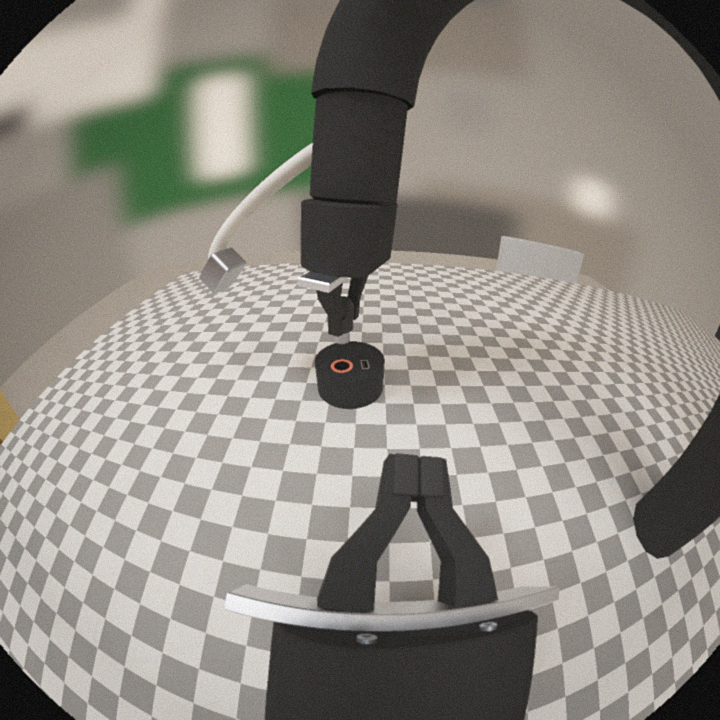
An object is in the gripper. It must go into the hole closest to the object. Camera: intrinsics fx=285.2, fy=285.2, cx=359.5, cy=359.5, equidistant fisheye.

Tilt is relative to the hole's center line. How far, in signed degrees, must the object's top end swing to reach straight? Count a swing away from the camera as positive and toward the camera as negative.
-3°
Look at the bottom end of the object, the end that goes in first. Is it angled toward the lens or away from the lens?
toward
